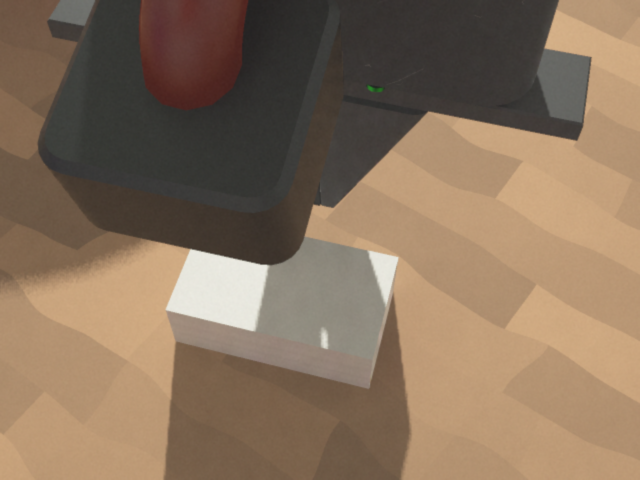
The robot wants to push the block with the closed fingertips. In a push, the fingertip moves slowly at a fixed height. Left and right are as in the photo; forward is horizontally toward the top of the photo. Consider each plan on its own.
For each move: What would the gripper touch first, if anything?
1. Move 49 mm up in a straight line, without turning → Nothing
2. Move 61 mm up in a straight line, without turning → Nothing
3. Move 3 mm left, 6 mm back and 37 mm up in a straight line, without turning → Nothing
